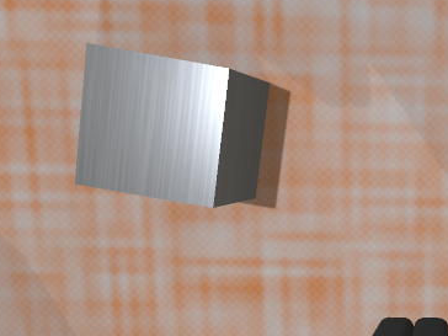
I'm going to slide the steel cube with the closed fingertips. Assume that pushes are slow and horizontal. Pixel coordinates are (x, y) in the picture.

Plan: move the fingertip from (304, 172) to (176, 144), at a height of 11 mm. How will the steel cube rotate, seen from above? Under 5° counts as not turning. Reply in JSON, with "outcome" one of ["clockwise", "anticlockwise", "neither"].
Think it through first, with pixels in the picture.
In the picture, it goes mostly left.
The center of mass is at (180, 129). Projected to the push's height, it's at (190, 130).
The push's line passes below the center of mass.
Pushing left, below the center of mass, turns it clockwise.
Answer: {"outcome": "clockwise"}
